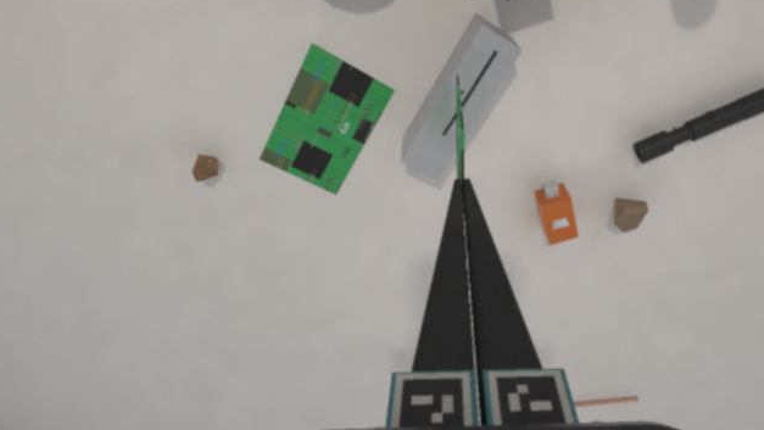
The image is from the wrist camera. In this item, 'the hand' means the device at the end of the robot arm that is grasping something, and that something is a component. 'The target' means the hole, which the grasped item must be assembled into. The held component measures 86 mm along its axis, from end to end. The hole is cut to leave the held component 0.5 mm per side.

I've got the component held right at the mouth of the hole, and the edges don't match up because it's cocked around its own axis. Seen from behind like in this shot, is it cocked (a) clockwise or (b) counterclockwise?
b
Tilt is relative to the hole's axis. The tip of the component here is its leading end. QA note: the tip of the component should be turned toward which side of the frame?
Left
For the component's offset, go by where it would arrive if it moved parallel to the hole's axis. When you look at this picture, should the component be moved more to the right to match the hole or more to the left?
right
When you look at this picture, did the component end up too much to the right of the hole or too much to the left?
left
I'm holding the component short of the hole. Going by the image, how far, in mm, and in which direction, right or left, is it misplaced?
9.9 mm, left
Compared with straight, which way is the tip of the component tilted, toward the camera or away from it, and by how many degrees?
Away from the camera, 3.0°
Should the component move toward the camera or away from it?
toward
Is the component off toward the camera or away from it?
away
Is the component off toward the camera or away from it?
away
